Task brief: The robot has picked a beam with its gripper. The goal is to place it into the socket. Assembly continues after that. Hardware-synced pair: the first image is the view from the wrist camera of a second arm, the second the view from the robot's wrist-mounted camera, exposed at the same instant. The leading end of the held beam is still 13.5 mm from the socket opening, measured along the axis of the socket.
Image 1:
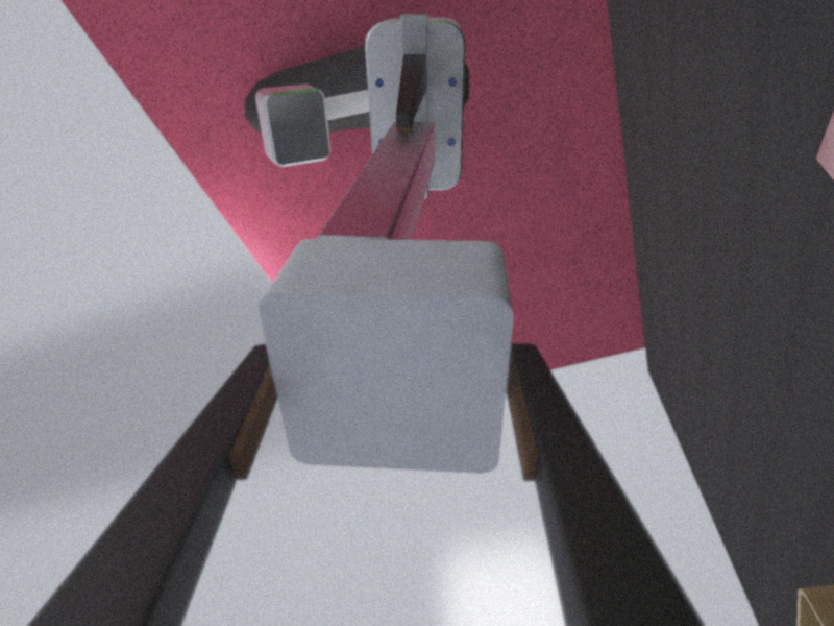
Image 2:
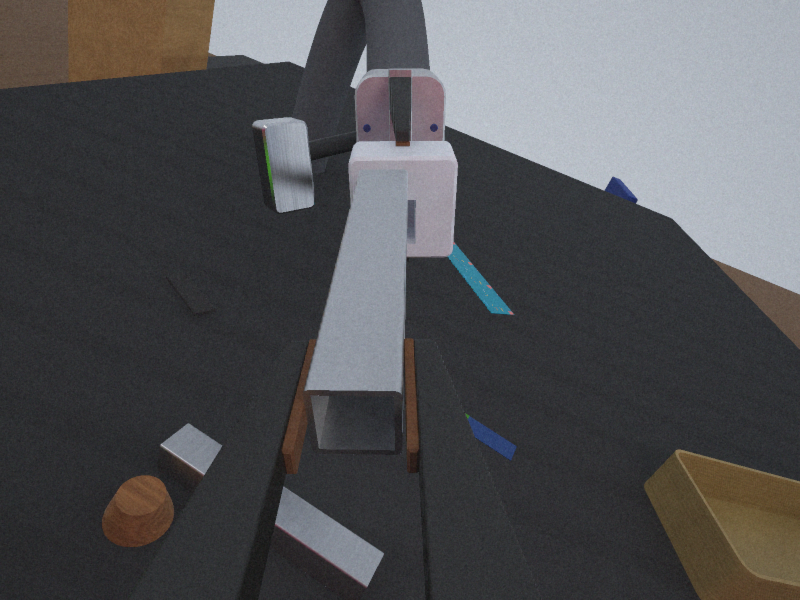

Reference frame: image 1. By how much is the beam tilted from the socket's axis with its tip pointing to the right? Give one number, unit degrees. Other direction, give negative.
-2
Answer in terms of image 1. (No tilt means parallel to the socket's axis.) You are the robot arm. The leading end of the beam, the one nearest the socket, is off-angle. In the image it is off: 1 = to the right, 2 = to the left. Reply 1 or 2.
2
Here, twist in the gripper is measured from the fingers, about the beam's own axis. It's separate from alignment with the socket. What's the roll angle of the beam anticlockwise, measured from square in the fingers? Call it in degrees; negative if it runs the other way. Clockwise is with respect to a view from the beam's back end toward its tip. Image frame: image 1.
0
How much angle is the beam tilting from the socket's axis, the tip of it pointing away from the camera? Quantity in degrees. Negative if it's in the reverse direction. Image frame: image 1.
3
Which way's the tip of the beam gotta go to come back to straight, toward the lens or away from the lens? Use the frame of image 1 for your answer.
Toward
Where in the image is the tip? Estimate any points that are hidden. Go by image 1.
x=355, y=269
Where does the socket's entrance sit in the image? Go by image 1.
x=423, y=306
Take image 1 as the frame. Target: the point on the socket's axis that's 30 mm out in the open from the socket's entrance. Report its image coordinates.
x=430, y=255
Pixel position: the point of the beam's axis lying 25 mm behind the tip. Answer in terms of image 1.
x=373, y=231
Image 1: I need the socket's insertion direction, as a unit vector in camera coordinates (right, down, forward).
[-0.08, 0.53, -0.84]
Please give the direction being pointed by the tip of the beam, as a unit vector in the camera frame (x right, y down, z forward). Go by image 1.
[-0.13, 0.56, -0.82]
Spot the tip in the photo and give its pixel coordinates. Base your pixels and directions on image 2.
x=383, y=192
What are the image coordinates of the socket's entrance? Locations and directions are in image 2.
x=391, y=222
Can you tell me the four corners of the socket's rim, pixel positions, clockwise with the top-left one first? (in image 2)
x=367, y=200, x=415, y=200, x=415, y=243, x=369, y=244
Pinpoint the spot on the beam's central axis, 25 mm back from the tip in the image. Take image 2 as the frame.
x=380, y=218
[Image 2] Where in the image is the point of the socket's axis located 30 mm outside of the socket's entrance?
x=391, y=252
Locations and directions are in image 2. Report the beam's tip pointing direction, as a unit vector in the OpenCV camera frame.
[0.02, -0.58, 0.82]
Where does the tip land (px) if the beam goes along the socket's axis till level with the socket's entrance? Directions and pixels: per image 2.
x=384, y=181
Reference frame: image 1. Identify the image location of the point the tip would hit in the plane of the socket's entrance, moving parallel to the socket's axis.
x=345, y=294
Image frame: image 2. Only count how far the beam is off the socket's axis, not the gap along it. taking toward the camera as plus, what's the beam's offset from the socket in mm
+19 mm
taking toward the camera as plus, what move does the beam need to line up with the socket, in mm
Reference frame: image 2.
-19 mm
